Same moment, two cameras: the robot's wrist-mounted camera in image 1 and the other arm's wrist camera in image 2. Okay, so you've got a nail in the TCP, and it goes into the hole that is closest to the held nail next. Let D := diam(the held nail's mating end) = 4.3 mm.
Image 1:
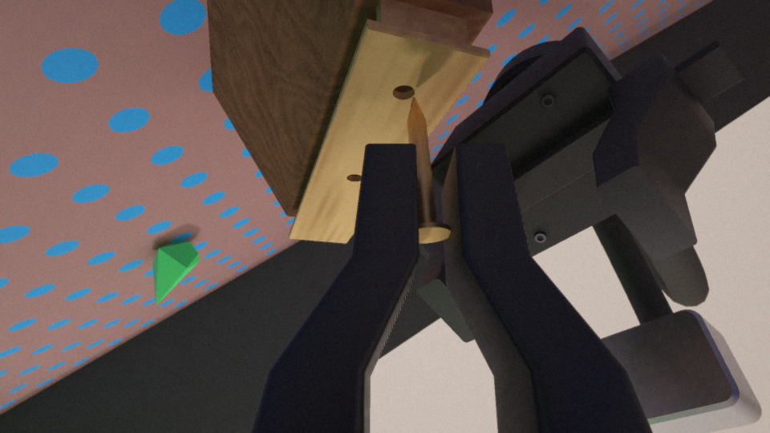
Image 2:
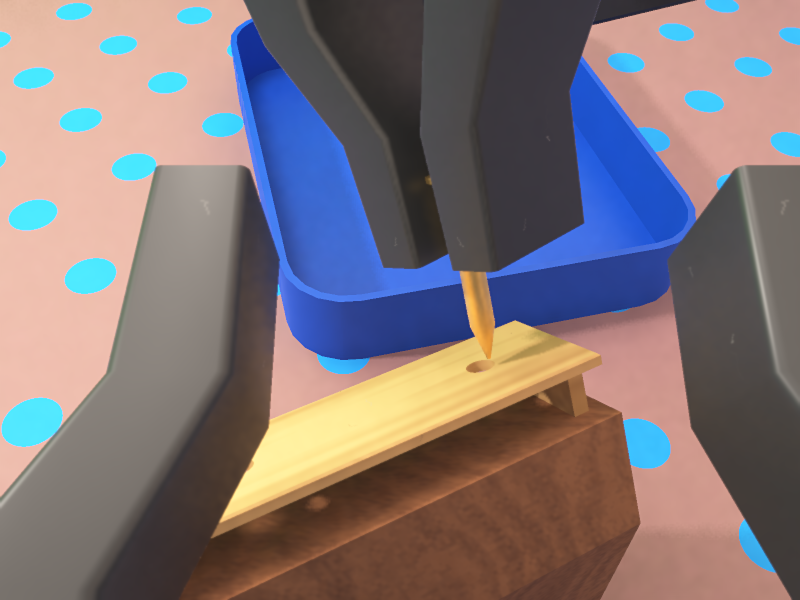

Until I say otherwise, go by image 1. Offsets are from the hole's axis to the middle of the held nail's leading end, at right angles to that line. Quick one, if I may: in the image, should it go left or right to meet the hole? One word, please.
left
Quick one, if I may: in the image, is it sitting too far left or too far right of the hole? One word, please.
right
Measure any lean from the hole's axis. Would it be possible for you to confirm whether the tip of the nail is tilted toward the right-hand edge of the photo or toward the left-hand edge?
It is tilted toward the left-hand edge.
